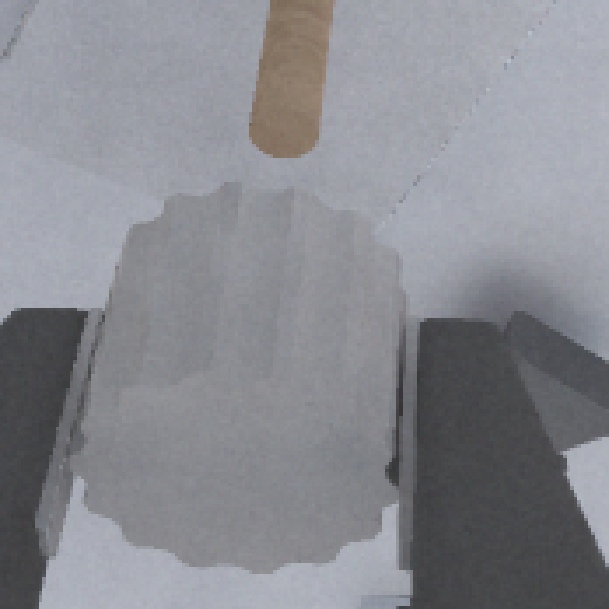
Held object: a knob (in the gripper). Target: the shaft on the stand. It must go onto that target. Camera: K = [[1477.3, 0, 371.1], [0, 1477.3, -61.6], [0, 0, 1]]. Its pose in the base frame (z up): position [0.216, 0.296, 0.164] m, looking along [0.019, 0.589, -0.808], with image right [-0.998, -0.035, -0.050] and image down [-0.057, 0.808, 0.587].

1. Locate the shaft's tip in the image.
(283, 132)
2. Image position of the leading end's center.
(261, 285)
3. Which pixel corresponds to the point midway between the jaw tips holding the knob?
(254, 326)
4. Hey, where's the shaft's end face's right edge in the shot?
(318, 137)
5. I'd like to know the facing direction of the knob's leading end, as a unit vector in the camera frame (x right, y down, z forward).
[0.05, -0.58, 0.81]
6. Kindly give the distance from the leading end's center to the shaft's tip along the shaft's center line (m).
0.0229
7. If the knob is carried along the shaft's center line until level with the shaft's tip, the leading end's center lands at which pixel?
(283, 133)
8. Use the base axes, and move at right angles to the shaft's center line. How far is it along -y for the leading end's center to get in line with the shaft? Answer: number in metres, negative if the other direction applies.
0.0001
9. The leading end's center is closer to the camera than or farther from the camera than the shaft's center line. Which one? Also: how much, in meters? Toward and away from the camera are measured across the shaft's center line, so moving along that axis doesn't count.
0.0001 m farther
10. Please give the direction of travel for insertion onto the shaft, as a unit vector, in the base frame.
[0.00, 0.00, -1.00]
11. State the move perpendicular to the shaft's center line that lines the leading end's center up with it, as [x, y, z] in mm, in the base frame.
[0.0, -0.1, 0.0]
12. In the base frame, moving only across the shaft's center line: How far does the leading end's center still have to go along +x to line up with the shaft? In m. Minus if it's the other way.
0.0000
